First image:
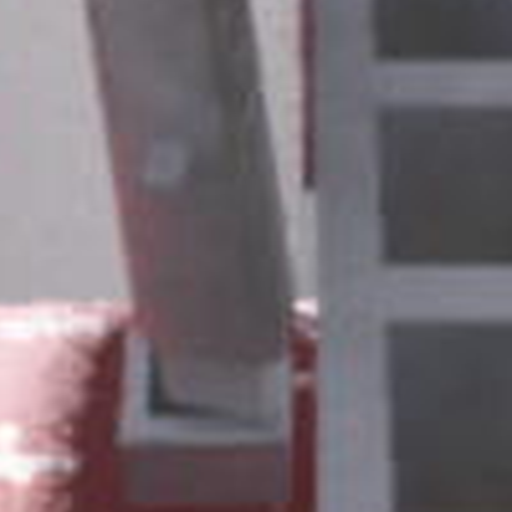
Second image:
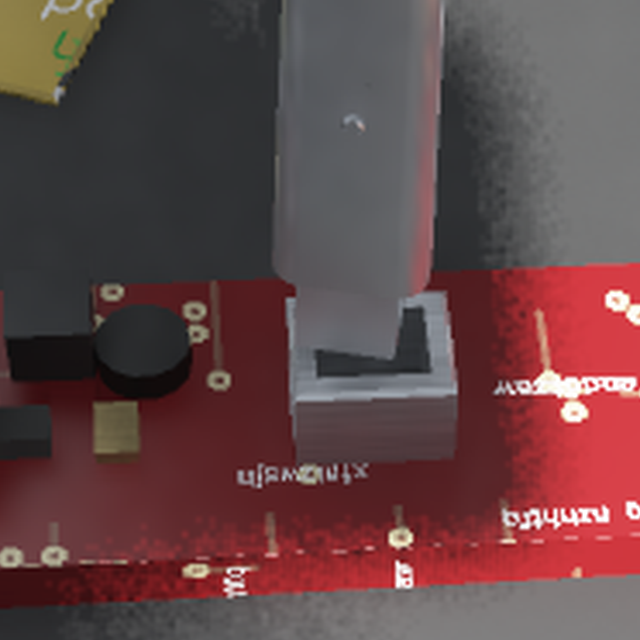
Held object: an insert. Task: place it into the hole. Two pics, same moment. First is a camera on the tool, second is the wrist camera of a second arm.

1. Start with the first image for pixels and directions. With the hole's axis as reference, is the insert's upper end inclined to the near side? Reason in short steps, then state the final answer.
Lower end at (225, 379)
30 mm back along its center line: (180, 83)
If it were straight, that would be at (196, 67)
The difference has a component of 13.1 px to the near side
At about 12.06 px/mm, that's 13.1 / 12.06 = 1.1 mm
Its upper end leans asin(1.1 / 30) = 2° that way, so its lower end points to the far side
Answer: yes

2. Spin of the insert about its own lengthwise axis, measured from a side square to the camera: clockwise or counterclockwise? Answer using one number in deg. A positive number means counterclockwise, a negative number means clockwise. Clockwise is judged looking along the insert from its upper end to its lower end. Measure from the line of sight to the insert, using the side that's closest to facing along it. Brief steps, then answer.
Across its lower end, its midline runs from (176, 371) to (275, 386)
Square to the camera, that would run from (175, 387) to (276, 370)
So it's rolled about 21° clockwise
Answer: -21

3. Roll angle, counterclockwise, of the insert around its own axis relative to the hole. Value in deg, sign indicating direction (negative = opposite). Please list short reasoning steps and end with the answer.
Across its lower end, its midline runs from (176, 371) to (275, 386)
Matched to the hole, that would run from (174, 380) to (277, 377)
So it's rolled about 12° clockwise
Answer: -12

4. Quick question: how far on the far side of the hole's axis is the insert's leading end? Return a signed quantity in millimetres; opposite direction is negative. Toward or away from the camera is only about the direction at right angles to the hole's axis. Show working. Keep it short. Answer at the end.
The first image: lower end at (225, 379), hole at (205, 379)
The second image: lower end at (349, 327), hole at (371, 341)
Let g be the gap along the axis, d the offset away from the first image's camera, and s the offset to the right in the first image
s ≈ 1.4 mm
In the first image it looks -0.1 mm out along the axis: 0.6 g + 0.8 d - 0.01 s = -0.1
In the second image it looks 0.9 mm out along the axis: 0.66 g - 0.73 d - 0.15 s = 0.9
Solving: g = 0.9 mm, d = -0.7 mm
Answer: -0.7
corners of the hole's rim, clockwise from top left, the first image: (149, 343), (263, 342), (262, 416), (145, 418)
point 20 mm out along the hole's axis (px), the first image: (184, 182)
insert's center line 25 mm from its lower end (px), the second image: (362, 39)
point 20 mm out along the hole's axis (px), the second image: (374, 128)
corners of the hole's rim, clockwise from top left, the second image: (311, 311), (423, 306), (431, 372), (317, 378)
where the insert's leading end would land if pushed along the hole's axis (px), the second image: (349, 336)
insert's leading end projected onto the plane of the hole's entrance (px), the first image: (226, 386)

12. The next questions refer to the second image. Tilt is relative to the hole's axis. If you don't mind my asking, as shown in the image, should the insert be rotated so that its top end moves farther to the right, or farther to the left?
Its top end should move 2° farther to the left.

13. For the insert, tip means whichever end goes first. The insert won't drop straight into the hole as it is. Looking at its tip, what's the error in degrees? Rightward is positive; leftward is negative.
-2°
